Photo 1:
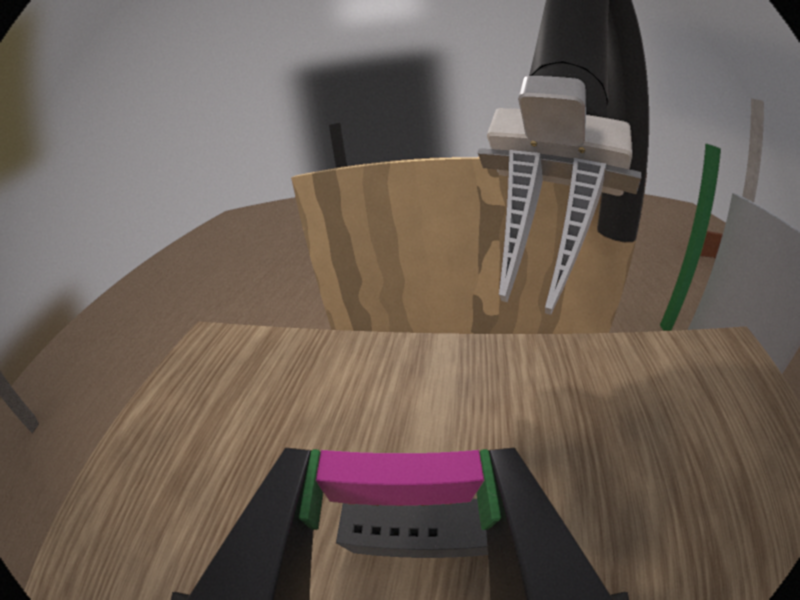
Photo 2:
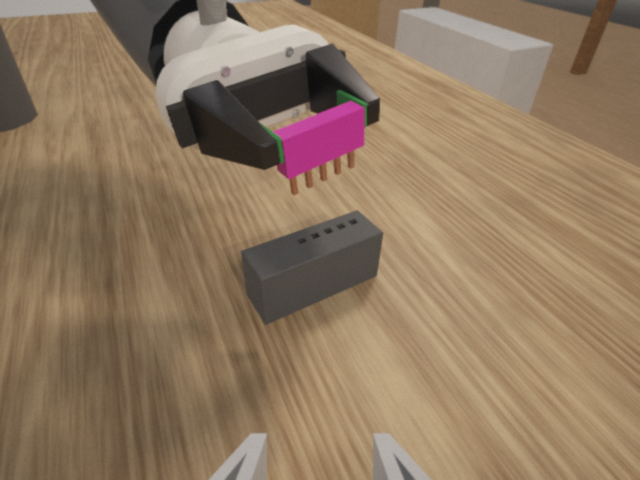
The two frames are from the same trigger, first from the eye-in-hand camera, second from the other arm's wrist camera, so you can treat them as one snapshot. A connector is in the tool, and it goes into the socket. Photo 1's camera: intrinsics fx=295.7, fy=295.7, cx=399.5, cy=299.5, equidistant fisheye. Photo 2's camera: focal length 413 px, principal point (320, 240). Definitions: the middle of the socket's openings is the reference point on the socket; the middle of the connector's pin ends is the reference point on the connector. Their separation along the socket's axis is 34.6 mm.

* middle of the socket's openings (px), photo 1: (394, 531)
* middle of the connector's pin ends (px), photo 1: (400, 502)
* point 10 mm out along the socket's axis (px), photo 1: (391, 527)
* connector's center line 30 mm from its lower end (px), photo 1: (400, 468)
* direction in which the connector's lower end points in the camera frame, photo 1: [0.00, 0.83, 0.55]
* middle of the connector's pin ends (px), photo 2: (323, 179)
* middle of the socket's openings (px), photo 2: (327, 230)
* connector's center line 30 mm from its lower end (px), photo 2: (319, 119)
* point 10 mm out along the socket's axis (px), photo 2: (328, 215)
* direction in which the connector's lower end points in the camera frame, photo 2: [0.07, 0.73, 0.68]
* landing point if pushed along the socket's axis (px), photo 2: (322, 237)
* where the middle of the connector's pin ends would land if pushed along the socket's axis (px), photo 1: (408, 524)
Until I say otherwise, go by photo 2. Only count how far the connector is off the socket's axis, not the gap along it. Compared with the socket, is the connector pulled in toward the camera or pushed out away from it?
Pulled in
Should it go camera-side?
No.
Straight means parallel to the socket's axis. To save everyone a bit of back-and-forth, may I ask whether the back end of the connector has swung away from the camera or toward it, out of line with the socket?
Toward
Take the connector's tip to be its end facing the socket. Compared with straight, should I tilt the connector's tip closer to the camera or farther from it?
Closer to the camera.
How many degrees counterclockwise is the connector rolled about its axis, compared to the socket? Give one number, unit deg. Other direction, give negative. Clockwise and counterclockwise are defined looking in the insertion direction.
4
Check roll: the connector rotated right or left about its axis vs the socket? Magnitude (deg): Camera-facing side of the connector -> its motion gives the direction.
right, 4°
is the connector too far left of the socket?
yes
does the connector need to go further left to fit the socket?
no
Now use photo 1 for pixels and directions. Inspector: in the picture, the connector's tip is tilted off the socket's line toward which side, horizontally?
Left
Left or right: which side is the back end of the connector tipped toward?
Right
